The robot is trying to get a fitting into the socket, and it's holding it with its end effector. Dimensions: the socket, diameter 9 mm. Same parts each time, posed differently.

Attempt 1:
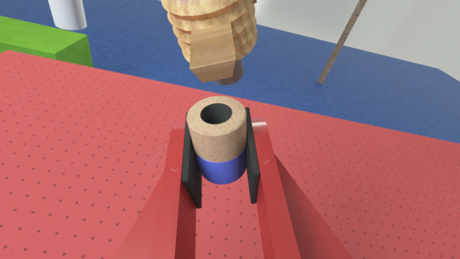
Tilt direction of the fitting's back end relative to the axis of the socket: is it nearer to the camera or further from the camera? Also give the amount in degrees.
Nearer, 8 deg
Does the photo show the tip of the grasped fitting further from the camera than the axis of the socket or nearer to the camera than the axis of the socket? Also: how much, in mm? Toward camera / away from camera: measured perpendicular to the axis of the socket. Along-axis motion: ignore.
Further, 4.9 mm
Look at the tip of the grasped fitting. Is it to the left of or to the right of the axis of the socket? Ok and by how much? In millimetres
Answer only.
Right, 4.2 mm
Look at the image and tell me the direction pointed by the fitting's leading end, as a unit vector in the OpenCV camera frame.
[0.19, 0.58, 0.79]

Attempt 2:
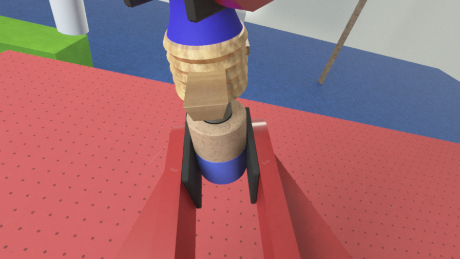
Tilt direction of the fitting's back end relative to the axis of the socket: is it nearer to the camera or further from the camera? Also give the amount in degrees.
0 deg
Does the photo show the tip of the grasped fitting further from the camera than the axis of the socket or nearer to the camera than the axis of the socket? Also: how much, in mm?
0.0 mm
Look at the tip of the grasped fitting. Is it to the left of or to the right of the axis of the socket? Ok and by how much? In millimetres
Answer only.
0.0 mm
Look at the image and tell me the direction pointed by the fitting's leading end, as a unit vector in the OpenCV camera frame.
[0.06, 0.71, 0.70]

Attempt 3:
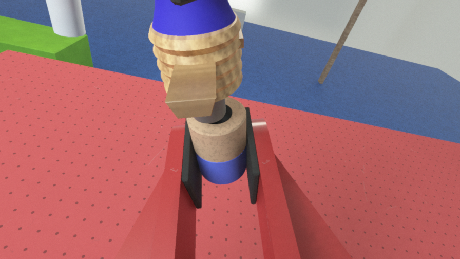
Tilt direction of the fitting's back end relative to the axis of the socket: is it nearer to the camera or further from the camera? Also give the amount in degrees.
Further, 1 deg
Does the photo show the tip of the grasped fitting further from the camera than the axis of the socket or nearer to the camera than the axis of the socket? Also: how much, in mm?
Nearer, 2.9 mm
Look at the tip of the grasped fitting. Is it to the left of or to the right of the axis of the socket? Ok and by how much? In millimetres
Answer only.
Left, 1.8 mm
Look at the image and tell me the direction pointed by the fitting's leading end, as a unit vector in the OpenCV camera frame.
[0.06, 0.72, 0.69]

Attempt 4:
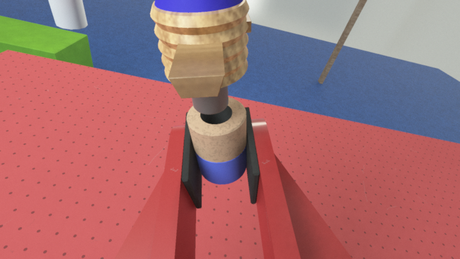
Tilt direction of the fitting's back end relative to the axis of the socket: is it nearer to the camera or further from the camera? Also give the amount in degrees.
Further, 2 deg
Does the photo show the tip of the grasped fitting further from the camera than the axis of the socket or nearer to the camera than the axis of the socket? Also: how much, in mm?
Nearer, 3.6 mm
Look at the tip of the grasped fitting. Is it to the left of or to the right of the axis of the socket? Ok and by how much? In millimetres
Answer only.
Left, 1.0 mm
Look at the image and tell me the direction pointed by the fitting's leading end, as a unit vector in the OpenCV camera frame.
[0.03, 0.74, 0.68]

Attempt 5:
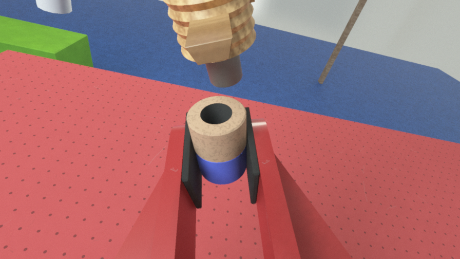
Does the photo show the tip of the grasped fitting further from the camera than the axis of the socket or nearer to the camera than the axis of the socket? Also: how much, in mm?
Further, 4.1 mm
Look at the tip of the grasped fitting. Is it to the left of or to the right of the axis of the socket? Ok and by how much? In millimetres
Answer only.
Right, 3.8 mm
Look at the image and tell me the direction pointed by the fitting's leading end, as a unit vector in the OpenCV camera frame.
[0.18, 0.69, 0.70]

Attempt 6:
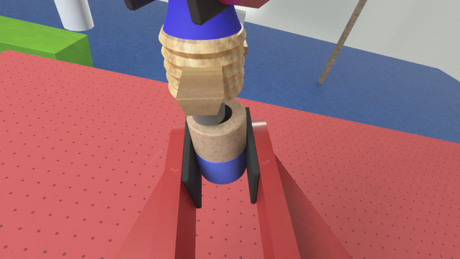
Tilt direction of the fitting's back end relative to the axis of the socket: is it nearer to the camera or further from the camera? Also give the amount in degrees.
Further, 3 deg
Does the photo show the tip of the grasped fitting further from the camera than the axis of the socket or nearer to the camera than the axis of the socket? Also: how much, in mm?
Nearer, 1.9 mm
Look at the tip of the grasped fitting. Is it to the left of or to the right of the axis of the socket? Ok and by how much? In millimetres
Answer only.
Left, 2.1 mm
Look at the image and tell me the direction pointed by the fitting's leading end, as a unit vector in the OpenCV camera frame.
[-0.01, 0.75, 0.66]

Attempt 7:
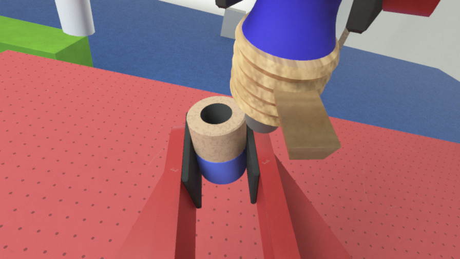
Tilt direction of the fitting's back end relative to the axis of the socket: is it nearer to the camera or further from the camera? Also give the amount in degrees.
Nearer, 7 deg
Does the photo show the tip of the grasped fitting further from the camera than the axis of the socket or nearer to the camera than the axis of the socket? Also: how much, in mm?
Nearer, 6.5 mm
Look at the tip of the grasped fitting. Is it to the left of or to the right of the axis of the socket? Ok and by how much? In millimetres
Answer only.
Right, 11.9 mm
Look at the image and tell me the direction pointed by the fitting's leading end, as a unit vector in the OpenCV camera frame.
[-0.08, 0.61, 0.79]
